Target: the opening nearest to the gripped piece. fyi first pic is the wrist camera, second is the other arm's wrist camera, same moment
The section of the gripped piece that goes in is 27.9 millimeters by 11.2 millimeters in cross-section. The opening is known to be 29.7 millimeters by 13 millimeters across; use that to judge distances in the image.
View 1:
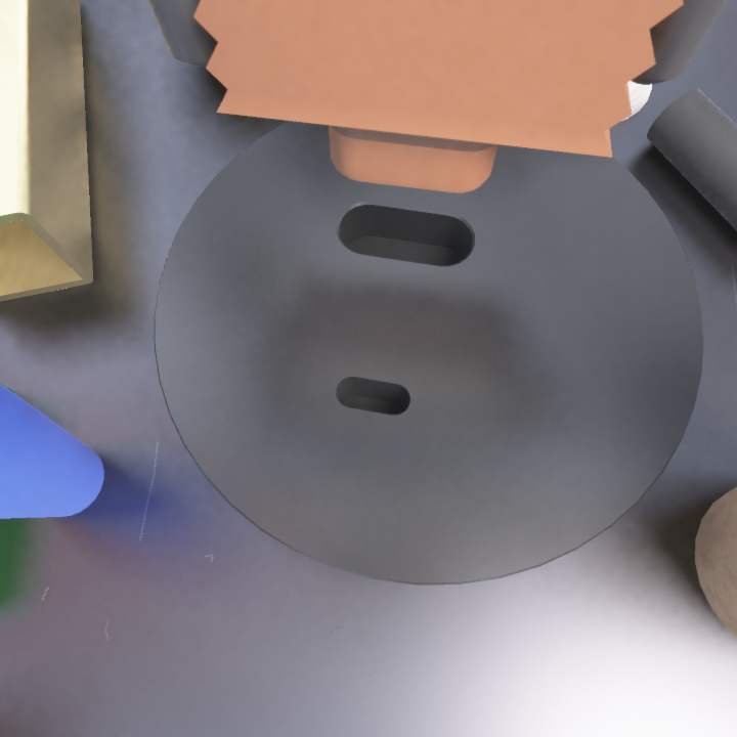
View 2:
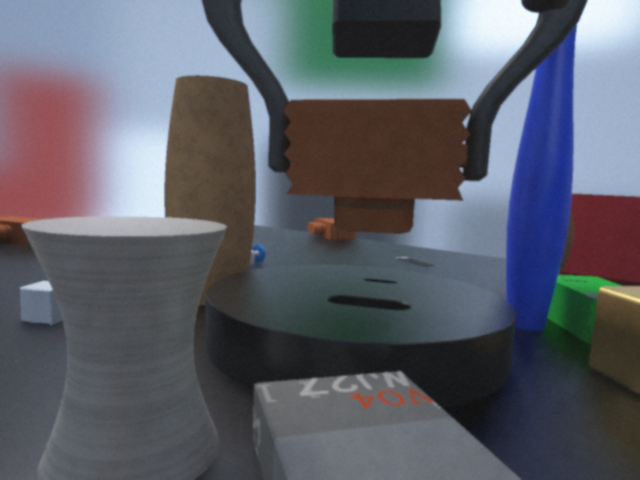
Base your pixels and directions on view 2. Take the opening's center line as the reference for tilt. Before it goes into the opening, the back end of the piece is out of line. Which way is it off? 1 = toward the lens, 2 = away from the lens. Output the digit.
1
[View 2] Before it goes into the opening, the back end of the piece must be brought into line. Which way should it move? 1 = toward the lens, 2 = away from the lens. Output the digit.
2
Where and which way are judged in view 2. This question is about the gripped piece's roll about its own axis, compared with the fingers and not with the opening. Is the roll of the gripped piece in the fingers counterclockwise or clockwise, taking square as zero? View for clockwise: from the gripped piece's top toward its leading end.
Clockwise
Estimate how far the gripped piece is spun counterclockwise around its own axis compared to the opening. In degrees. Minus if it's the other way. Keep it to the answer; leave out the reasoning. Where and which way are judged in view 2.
2
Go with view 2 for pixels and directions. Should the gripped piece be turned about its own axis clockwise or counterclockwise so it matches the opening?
Clockwise
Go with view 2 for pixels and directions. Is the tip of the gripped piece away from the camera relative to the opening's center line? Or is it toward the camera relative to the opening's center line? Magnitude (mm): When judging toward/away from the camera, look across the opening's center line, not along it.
Away, 3.8 mm
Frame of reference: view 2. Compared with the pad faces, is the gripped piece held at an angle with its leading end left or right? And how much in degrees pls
Right, 2°
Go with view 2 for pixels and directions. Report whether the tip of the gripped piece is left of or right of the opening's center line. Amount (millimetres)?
Left, 0.1 mm
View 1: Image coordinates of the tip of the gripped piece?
(409, 166)
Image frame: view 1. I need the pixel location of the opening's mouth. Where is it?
(405, 233)
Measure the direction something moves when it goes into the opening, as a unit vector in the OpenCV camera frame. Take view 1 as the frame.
[0.03, 0.35, 0.94]
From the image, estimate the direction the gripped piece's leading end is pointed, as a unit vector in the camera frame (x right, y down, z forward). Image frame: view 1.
[-0.01, 0.51, 0.86]
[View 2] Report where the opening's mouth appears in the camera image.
(368, 302)
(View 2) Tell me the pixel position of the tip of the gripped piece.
(372, 228)
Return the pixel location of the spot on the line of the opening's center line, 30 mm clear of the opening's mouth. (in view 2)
(373, 217)
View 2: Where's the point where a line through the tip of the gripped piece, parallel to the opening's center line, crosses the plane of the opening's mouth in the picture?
(368, 299)
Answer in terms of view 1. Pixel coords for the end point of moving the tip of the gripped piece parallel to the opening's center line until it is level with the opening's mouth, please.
(405, 247)
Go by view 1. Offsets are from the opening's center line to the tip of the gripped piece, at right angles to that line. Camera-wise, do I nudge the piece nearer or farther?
farther
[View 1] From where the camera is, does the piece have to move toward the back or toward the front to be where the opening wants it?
back
